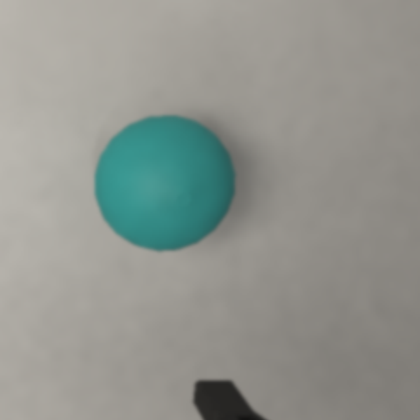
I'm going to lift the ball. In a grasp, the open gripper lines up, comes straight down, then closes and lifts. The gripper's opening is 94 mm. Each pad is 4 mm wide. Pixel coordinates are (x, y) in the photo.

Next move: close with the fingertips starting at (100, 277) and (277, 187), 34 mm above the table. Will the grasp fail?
Yes.
